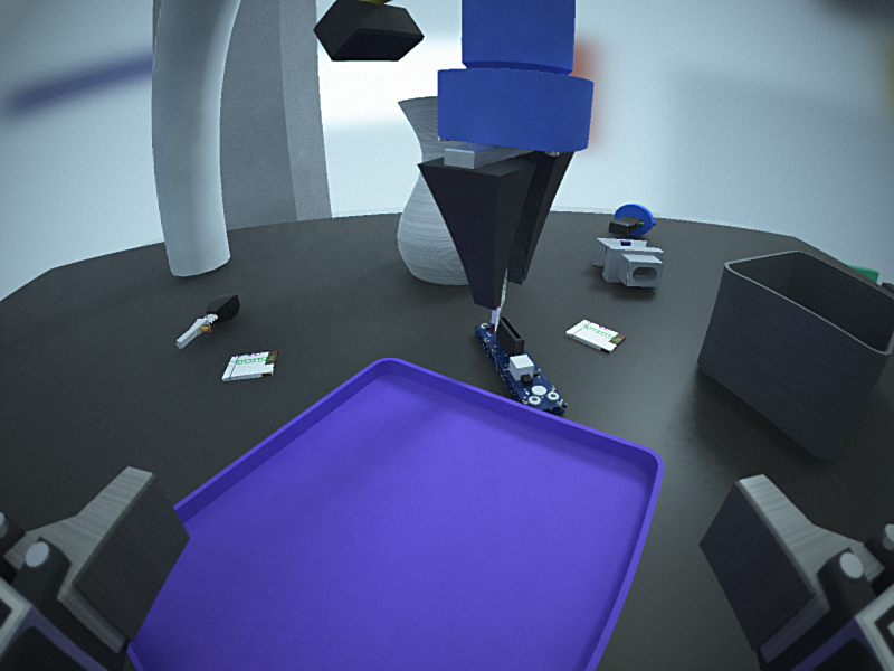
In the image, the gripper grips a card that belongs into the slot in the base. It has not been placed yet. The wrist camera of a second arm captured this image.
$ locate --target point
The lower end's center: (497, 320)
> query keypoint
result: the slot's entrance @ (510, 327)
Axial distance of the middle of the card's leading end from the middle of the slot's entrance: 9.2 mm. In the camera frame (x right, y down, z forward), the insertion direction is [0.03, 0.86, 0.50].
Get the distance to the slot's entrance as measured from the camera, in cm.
20.8 cm

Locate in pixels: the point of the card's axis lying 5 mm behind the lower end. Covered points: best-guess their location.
(498, 312)

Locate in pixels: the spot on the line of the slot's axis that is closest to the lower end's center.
(511, 311)

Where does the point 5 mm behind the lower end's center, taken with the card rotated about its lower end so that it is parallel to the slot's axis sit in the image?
(497, 311)

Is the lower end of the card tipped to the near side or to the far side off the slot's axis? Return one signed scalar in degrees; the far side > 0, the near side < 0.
6

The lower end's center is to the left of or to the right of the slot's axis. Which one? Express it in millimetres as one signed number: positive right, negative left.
-6.9

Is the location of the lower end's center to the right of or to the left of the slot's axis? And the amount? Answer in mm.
Left, 6.9 mm

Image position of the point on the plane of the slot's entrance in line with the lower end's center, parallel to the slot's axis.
(496, 336)

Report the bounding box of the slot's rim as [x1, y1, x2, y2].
[500, 316, 521, 338]

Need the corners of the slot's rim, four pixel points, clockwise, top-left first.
(500, 317), (504, 316), (521, 338), (516, 338)

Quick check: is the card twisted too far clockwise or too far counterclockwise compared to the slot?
clockwise

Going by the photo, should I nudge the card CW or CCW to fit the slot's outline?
Nudge it 31° CCW.

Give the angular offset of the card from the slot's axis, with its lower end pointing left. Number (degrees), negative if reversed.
3

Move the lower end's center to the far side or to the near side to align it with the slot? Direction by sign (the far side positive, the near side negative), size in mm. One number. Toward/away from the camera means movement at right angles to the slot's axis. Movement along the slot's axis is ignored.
10.7

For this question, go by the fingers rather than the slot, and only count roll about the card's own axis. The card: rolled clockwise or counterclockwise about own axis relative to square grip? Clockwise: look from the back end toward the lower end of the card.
Counterclockwise

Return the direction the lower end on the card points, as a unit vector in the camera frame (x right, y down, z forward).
[0.00, 0.80, 0.60]
